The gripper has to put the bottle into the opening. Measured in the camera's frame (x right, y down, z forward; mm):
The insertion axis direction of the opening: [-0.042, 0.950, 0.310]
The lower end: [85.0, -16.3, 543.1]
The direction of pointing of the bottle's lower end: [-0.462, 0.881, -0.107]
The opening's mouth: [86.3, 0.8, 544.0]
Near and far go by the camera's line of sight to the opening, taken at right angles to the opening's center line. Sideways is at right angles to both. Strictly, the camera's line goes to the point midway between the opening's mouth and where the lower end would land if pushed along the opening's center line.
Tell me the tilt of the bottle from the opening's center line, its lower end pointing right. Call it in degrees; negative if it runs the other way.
-20.8
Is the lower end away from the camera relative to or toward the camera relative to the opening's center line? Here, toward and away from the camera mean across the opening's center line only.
Away
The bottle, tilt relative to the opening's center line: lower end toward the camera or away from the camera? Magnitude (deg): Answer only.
Toward, 28.4°
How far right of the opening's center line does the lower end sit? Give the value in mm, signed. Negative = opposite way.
-2.7
